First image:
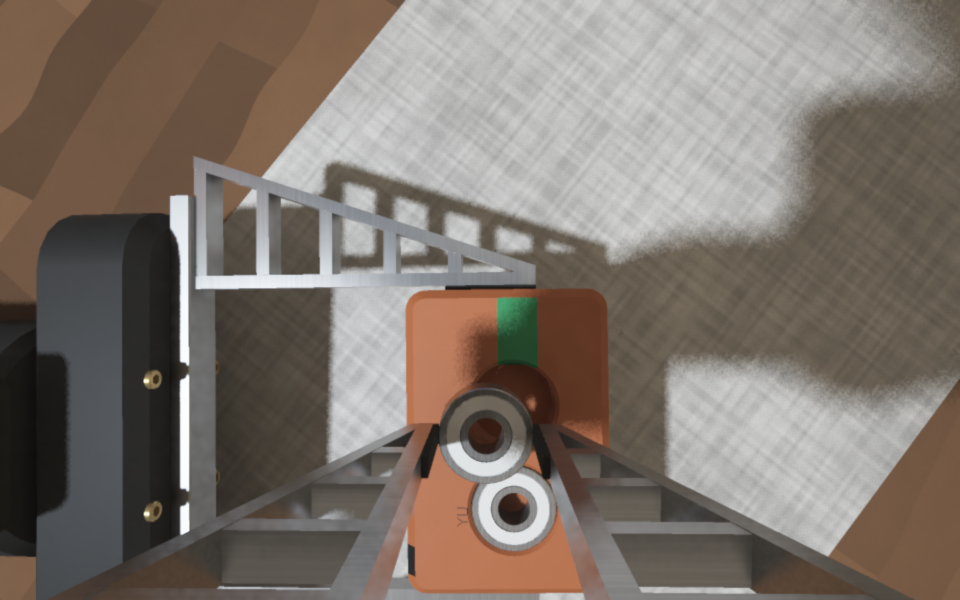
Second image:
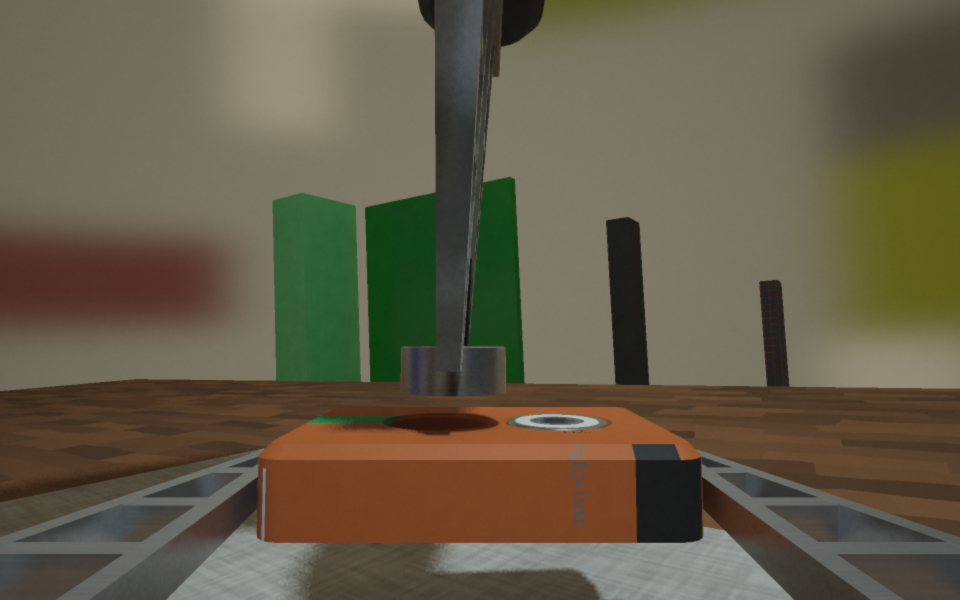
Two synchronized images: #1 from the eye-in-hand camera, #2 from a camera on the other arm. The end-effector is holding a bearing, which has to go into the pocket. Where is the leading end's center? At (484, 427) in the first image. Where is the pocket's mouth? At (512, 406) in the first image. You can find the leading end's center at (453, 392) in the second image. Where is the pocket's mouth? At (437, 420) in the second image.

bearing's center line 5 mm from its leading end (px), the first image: (485, 431)
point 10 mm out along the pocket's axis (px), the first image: (514, 413)
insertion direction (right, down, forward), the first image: [0.01, 0.02, 1.00]
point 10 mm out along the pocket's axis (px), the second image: (438, 375)
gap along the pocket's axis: 7.0 mm
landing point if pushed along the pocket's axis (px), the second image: (453, 426)
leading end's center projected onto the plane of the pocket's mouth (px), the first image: (485, 421)
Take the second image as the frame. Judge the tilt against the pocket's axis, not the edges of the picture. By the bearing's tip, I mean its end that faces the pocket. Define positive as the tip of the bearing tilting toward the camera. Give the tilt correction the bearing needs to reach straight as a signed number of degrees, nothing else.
-2.0
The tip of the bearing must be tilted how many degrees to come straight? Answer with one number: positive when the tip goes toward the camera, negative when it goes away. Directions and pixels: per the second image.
-2.0°
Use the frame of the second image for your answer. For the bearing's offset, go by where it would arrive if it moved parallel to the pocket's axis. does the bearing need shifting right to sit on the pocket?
no
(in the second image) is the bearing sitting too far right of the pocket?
yes
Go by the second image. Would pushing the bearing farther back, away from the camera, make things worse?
No
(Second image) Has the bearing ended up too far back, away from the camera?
No
